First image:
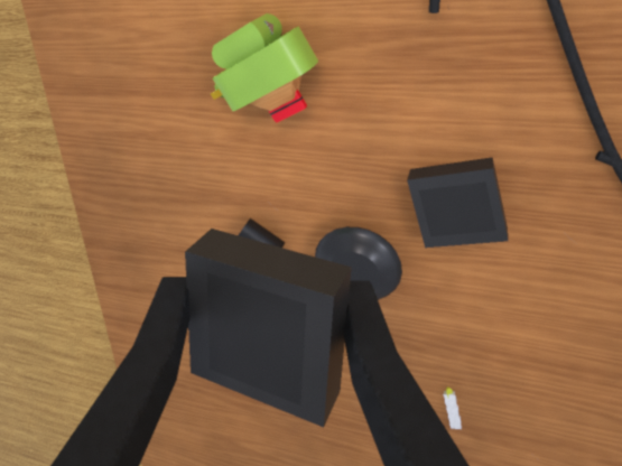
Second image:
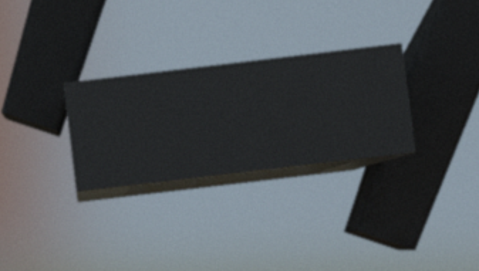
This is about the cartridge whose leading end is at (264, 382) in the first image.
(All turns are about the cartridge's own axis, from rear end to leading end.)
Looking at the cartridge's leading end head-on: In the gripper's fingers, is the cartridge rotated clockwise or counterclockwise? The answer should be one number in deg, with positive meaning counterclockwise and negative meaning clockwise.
25.2
